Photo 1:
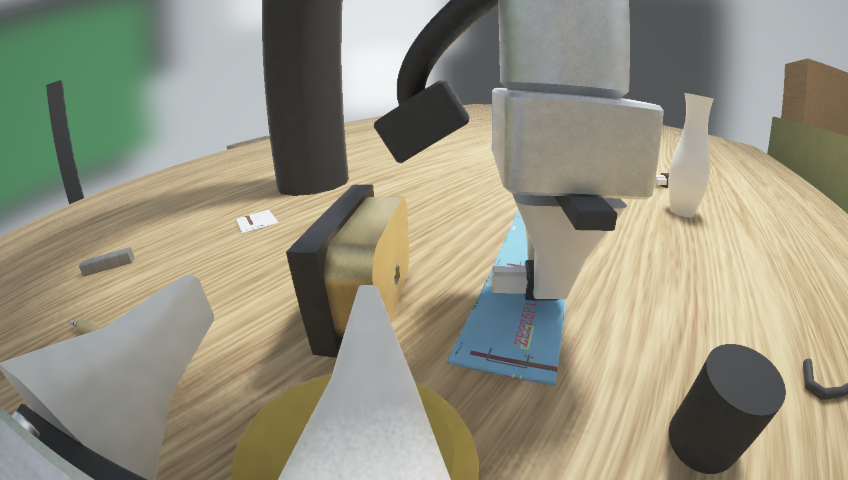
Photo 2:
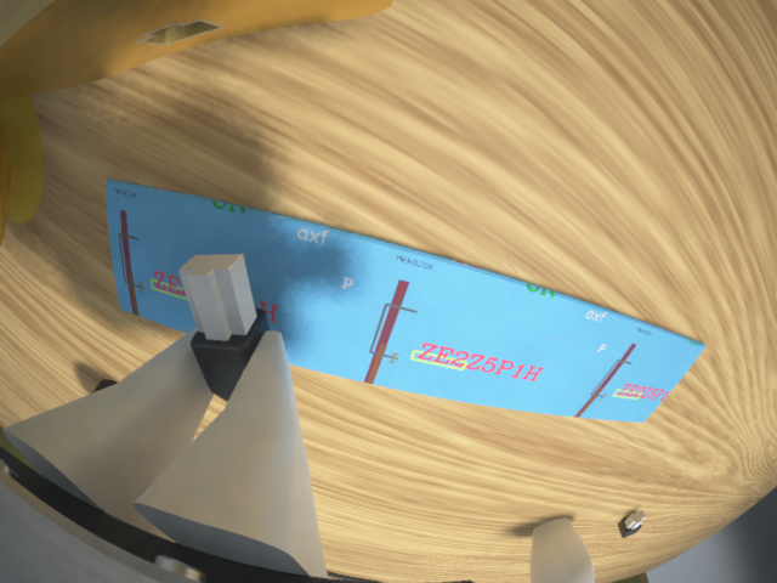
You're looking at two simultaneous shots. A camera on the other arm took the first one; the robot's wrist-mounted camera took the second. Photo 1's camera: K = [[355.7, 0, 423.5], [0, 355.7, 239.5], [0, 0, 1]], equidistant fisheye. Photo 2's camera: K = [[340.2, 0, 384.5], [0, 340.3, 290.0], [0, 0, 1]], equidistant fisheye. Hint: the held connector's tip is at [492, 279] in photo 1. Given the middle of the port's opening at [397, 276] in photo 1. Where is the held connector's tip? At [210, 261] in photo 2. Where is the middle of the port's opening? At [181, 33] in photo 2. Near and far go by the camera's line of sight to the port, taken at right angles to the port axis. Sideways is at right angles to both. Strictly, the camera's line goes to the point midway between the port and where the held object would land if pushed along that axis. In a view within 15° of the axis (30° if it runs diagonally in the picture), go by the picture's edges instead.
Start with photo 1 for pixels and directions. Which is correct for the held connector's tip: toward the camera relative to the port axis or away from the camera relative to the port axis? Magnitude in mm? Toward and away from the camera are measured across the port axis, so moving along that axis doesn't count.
0.0 mm
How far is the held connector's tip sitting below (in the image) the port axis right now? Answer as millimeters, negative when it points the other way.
0.0
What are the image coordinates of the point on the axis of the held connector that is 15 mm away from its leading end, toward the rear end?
[525, 280]
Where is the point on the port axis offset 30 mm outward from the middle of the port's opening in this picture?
[463, 279]
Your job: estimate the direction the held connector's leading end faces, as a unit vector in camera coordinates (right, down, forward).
[-0.99, -0.02, 0.13]
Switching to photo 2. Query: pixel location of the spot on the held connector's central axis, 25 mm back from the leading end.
[238, 360]
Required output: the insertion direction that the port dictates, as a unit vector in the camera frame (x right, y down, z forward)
[0.00, -0.86, -0.51]
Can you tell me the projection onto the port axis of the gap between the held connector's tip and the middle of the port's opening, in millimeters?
42.7 mm
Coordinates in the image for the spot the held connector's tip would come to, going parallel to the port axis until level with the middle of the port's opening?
[181, 33]
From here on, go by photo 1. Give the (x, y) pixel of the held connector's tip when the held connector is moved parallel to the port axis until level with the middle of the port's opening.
[397, 276]
